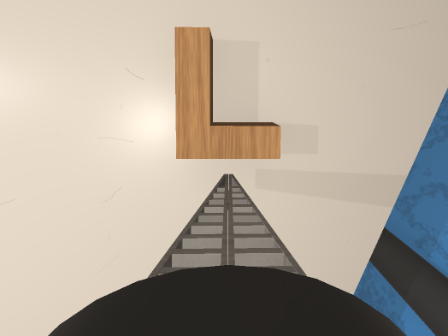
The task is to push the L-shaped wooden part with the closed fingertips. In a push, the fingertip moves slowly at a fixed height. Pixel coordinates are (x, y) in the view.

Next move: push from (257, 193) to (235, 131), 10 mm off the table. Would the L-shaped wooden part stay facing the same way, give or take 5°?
No.
